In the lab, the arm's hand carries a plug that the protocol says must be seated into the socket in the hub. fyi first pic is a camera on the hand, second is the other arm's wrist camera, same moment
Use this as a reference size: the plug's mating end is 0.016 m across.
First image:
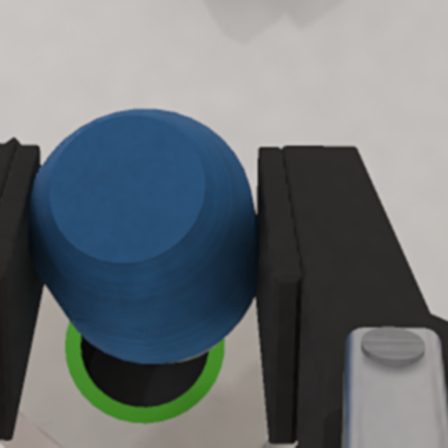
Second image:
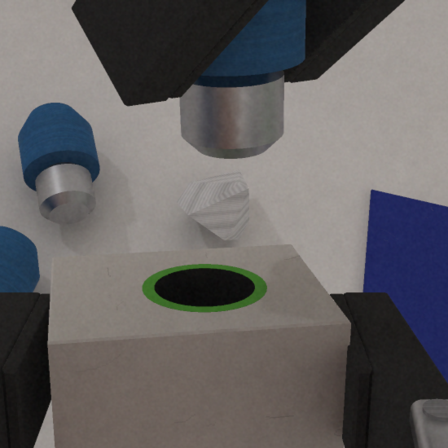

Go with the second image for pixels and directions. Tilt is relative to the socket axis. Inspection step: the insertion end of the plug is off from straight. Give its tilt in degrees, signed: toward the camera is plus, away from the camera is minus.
-6°
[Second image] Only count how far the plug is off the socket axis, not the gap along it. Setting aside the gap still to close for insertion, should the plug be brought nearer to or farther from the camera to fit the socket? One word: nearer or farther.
nearer
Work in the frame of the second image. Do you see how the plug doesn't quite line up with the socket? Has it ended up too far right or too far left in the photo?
It's ended up too far right.
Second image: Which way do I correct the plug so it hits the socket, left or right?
left
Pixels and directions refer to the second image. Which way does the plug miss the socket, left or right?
right
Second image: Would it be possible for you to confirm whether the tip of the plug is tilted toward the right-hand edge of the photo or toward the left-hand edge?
It is tilted toward the right-hand edge.
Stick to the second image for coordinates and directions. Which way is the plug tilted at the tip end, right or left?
Right
